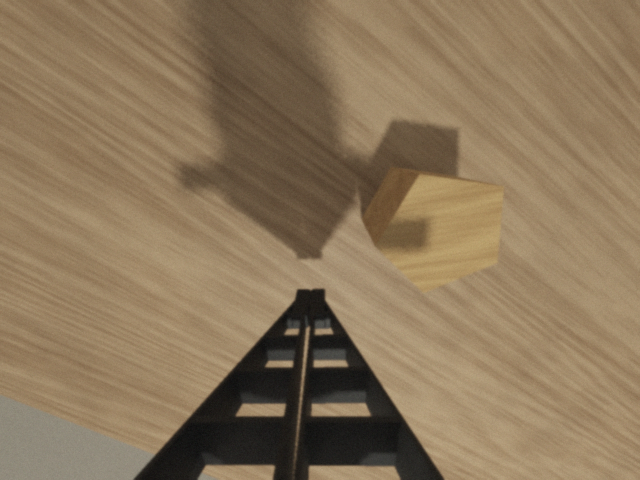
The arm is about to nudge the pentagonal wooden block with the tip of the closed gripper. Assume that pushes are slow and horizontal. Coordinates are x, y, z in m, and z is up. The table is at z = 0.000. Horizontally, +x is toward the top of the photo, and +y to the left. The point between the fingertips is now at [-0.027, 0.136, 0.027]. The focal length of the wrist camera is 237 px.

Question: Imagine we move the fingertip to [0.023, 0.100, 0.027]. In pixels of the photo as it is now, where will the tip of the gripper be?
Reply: [383, 208]

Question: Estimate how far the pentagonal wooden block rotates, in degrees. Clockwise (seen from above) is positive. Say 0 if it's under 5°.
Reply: 32
